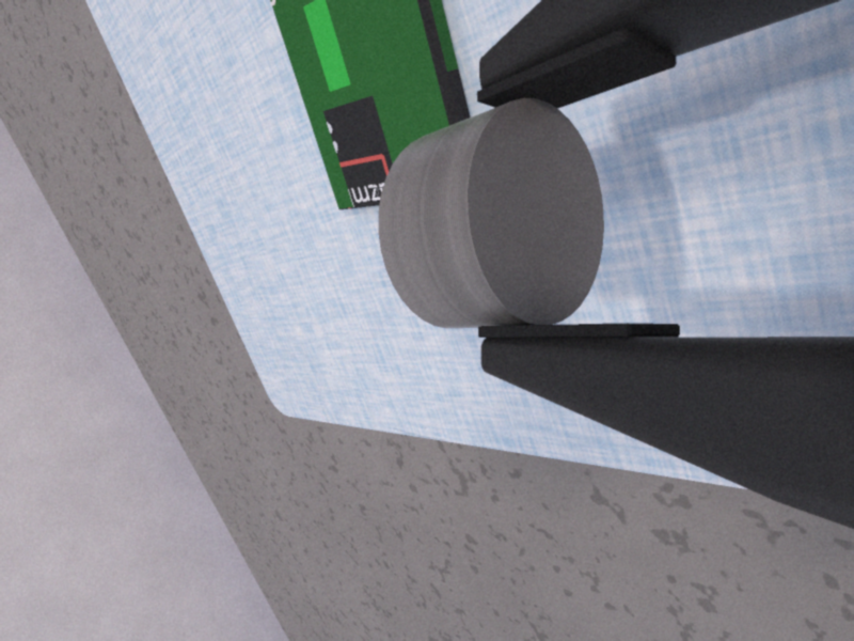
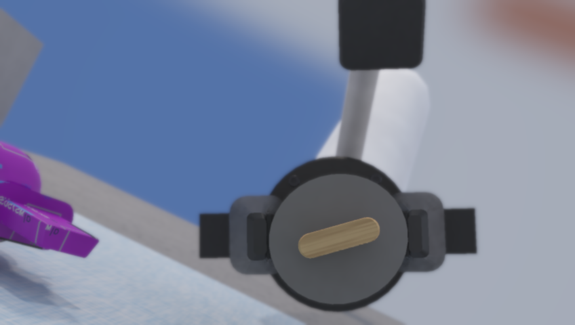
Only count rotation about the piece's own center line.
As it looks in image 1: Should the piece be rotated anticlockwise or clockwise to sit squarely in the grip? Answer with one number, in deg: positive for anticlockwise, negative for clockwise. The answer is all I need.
+15
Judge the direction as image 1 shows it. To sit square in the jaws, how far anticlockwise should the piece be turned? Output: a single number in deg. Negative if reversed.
+15
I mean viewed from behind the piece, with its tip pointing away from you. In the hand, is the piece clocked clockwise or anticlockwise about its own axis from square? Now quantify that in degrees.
clockwise, 15 degrees
